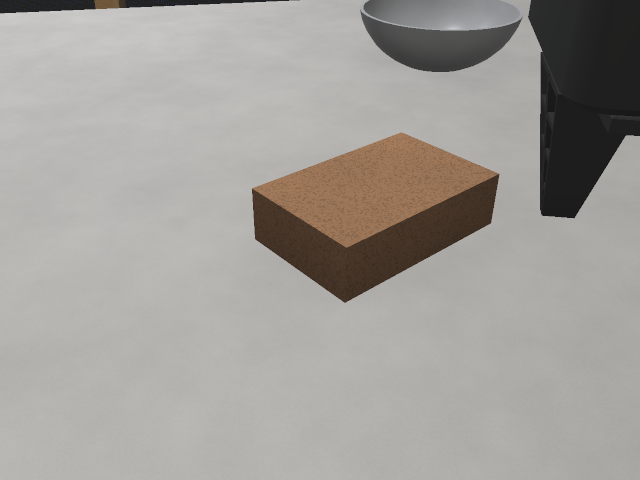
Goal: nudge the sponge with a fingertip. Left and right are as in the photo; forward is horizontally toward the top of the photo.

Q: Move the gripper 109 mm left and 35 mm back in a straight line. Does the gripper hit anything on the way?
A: Yes.
